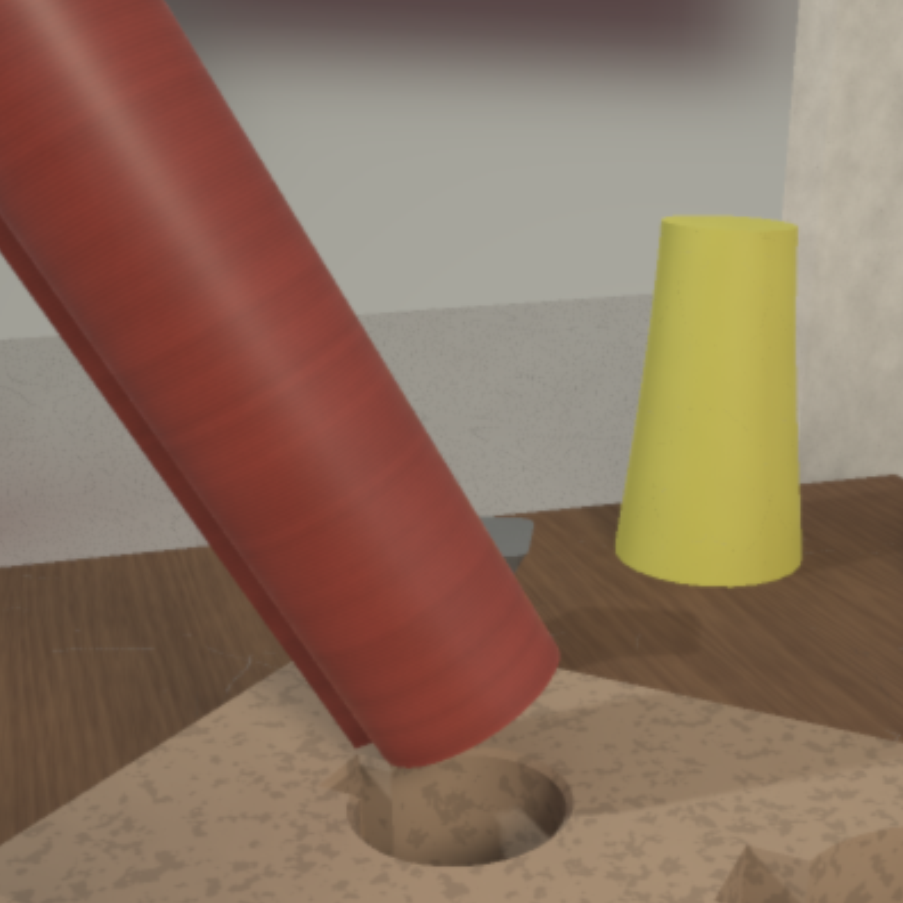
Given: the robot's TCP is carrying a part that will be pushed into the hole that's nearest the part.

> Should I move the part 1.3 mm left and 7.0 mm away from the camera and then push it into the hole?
No. That move goes the wrong way. Tilt the part's back end 29.5 degrees right, pivoting on its bottom. Twist it 8.0 degrees clockwise, as seen from its back end. Shift the part 1.3 mm left and 7.0 mm toward the camera. Then guide it straight in.

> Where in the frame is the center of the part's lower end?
(470, 698)

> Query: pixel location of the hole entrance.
(461, 801)

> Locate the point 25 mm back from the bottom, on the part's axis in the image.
(375, 554)

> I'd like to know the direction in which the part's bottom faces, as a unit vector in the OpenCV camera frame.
[0.45, 0.81, 0.38]

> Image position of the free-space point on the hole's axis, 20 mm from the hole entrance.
(460, 671)

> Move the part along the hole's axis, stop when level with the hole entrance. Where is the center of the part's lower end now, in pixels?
(471, 775)
